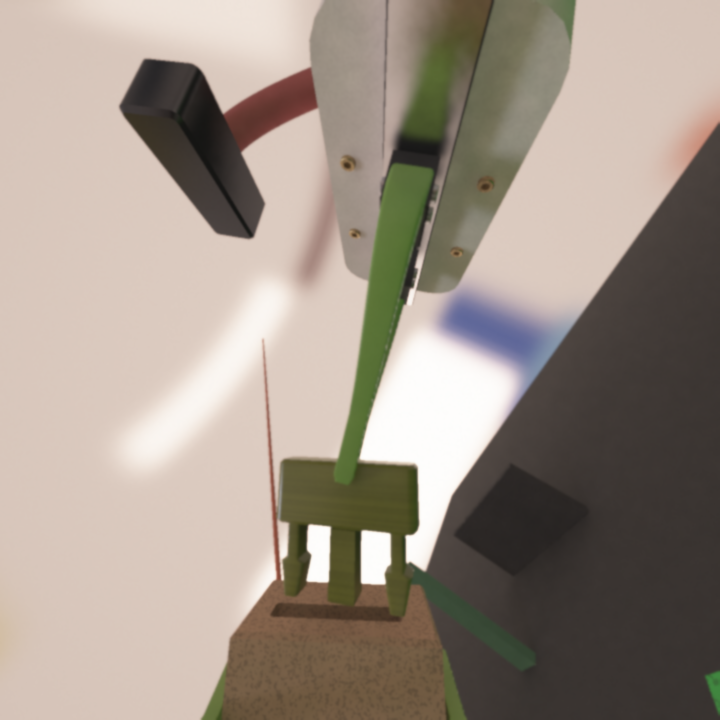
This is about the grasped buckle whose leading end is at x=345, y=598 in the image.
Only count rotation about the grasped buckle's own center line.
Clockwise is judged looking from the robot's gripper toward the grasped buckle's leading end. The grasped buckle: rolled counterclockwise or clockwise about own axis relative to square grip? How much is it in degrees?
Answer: 13 deg clockwise
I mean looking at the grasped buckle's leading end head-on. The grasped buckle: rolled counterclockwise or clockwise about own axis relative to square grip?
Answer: Counterclockwise
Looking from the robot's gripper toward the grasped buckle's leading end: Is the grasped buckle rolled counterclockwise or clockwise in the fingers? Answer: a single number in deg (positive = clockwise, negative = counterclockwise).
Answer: 13
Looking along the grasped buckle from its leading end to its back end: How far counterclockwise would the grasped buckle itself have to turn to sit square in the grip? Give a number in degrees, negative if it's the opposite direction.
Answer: -13
